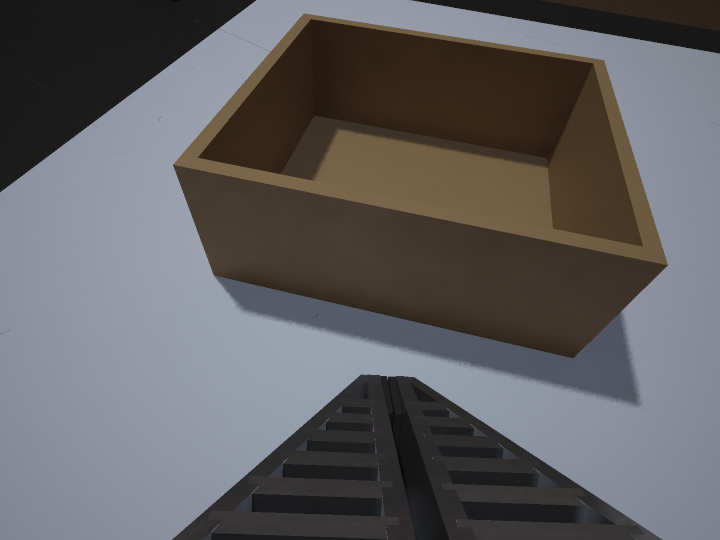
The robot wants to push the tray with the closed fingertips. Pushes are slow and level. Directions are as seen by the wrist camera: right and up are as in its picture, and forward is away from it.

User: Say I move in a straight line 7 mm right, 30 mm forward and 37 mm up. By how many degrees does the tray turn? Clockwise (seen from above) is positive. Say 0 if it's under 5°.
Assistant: 0

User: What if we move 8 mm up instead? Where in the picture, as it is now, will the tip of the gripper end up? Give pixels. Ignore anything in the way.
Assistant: [385, 374]
